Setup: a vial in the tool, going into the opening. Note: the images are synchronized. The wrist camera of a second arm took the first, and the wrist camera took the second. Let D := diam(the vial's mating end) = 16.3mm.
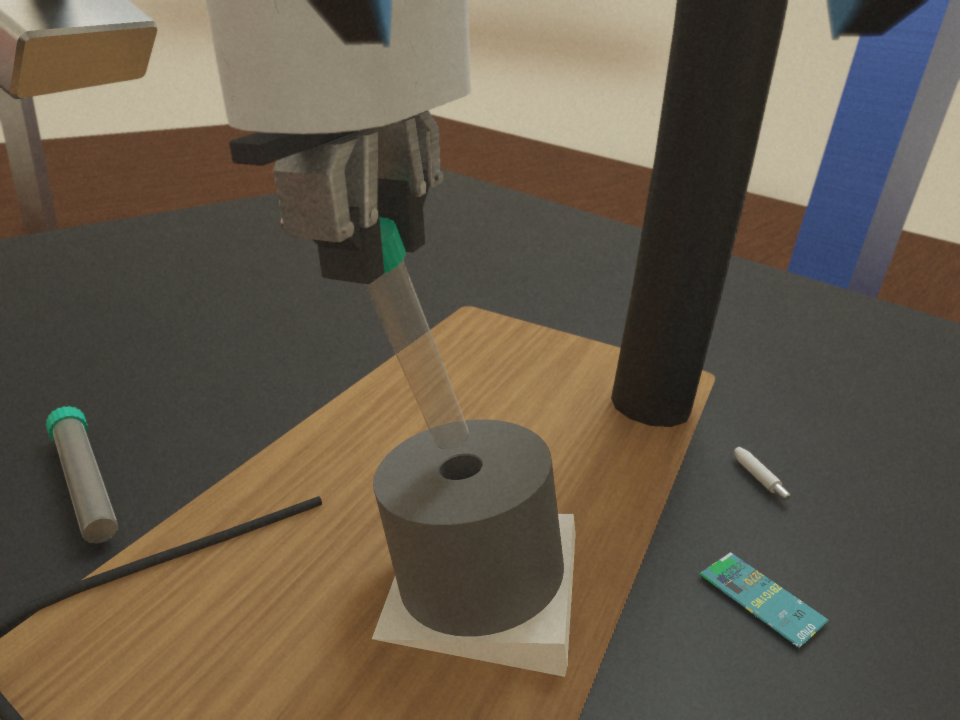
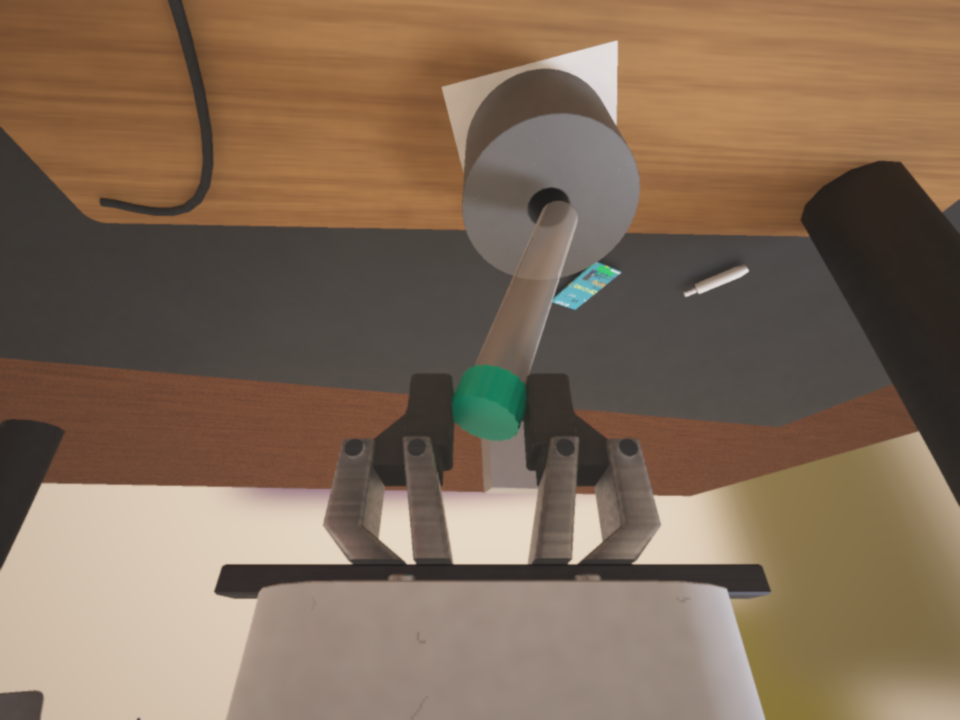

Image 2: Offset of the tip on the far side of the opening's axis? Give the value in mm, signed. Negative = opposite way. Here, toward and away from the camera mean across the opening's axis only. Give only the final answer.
-2.2
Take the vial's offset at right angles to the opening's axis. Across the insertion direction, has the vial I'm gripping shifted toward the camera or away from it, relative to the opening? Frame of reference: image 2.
It has shifted toward the camera.
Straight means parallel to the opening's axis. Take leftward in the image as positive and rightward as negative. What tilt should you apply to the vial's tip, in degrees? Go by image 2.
17°
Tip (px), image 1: (451, 436)
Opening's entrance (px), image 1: (460, 466)
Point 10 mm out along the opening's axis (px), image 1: (457, 448)
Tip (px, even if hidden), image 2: (559, 217)
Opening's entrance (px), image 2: (548, 208)
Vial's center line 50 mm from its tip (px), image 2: (533, 286)
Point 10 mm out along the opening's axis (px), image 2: (551, 219)
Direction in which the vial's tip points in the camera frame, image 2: [0.31, -0.71, 0.63]
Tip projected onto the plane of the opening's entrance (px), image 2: (555, 201)
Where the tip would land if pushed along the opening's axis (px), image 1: (456, 462)
